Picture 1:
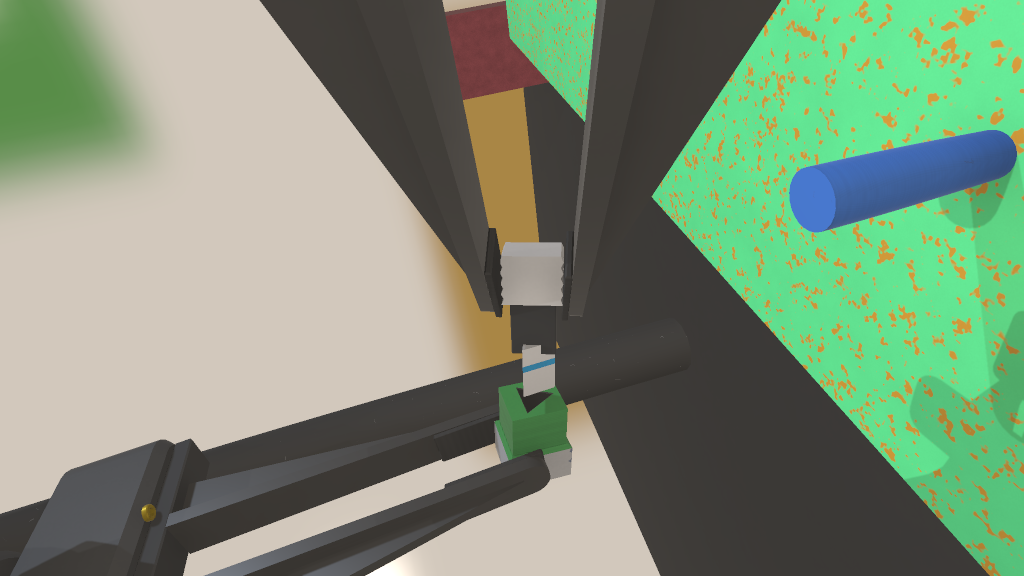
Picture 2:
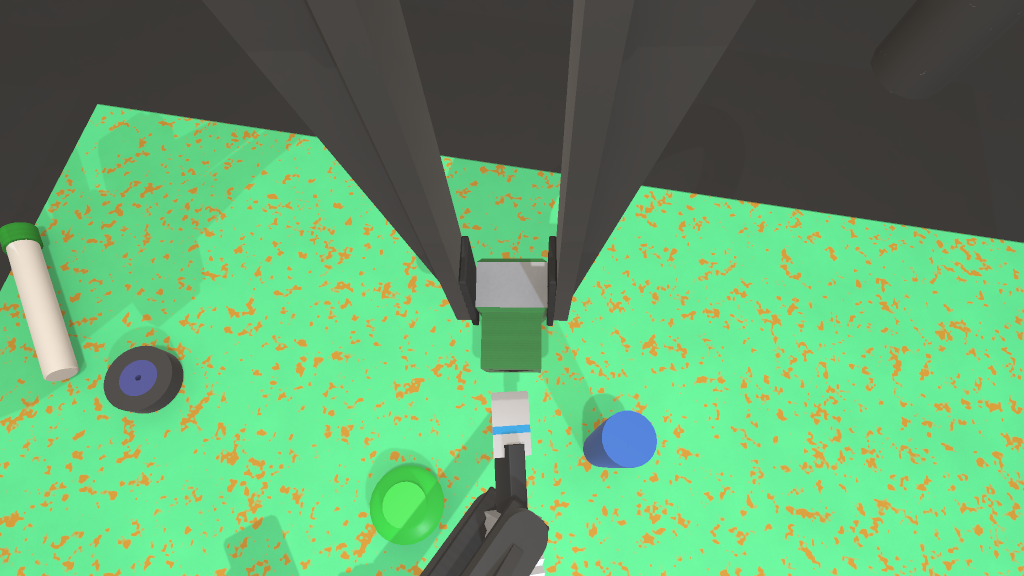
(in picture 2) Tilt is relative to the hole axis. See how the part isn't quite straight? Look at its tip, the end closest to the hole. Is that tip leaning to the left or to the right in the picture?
Left

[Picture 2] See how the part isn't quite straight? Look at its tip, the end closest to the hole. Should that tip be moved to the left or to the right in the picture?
Right

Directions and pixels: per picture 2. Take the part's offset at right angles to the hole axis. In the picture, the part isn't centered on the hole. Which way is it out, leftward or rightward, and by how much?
Leftward, 1.5 mm

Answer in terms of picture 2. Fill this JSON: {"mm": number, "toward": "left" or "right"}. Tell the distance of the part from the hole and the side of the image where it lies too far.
{"mm": 1.5, "toward": "left"}

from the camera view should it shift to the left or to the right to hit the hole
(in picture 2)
to the right
